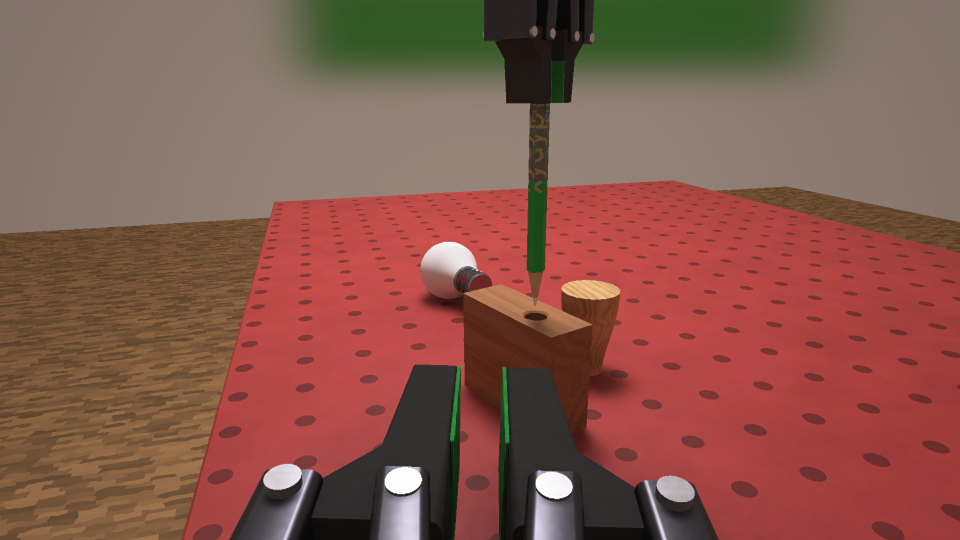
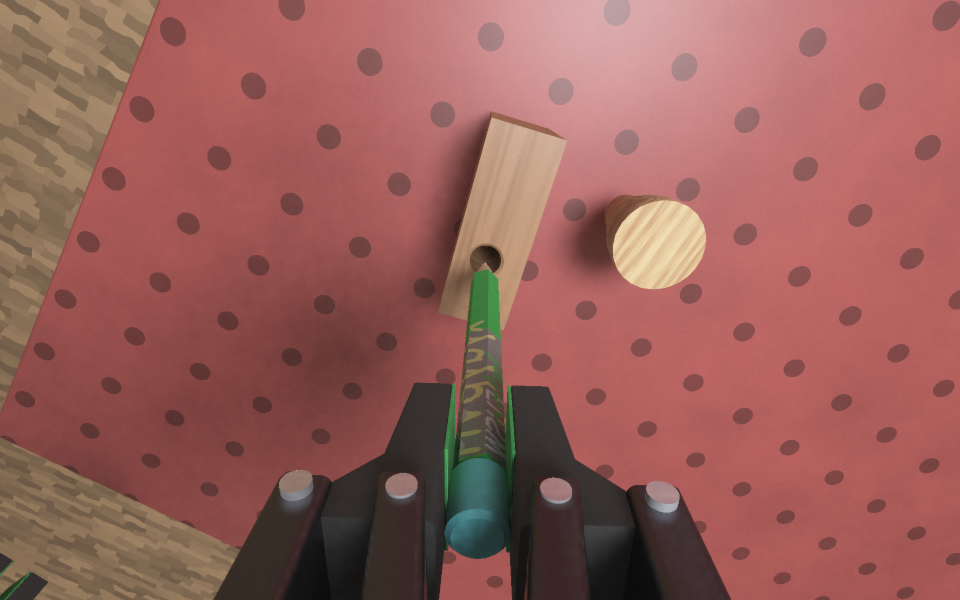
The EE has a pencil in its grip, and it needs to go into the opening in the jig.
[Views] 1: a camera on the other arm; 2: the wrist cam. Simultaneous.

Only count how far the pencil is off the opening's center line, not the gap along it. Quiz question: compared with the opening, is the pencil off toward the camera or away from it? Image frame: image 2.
Toward it
